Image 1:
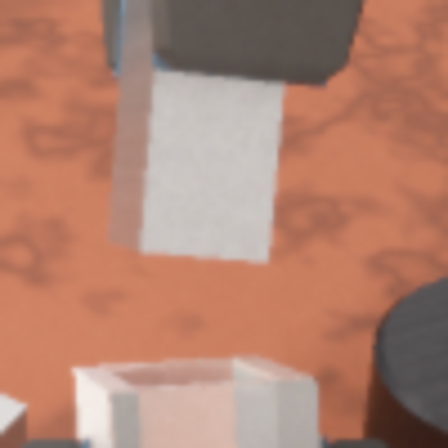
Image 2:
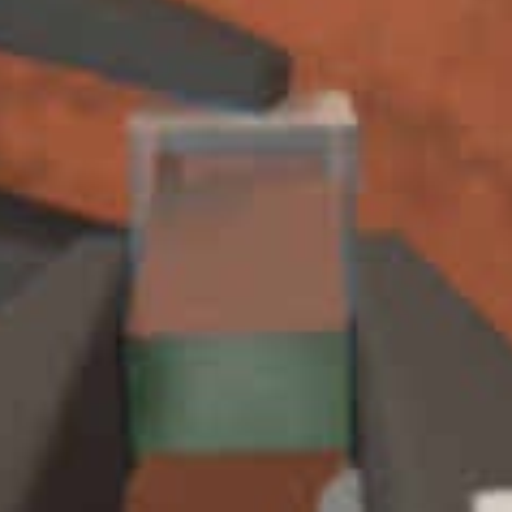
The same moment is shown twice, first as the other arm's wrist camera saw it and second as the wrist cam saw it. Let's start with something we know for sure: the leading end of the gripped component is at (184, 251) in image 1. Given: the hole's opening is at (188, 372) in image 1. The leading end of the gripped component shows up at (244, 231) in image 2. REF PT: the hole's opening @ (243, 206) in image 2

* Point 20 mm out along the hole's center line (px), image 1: (175, 152)
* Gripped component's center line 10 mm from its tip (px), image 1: (193, 140)
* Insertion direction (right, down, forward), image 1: [0.05, 0.99, 0.16]
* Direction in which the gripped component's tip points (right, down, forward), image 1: [-0.09, 0.98, 0.16]
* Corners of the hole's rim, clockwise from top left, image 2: (154, 153), (331, 151), (331, 257), (156, 259)
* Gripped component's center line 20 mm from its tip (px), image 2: (241, 307)
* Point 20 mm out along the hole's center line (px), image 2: (245, 249)
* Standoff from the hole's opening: 11 mm
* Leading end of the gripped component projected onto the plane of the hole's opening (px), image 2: (243, 208)
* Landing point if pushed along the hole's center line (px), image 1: (190, 372)

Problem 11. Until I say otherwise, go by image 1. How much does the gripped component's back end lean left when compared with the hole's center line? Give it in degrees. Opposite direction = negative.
-8.0

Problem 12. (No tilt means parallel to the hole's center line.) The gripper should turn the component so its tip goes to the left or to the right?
So the tip goes to the right.

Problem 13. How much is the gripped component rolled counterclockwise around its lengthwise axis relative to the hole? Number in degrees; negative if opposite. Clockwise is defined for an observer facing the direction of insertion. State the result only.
+1.4

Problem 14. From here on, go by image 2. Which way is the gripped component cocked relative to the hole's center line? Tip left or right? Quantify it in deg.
1.5° right
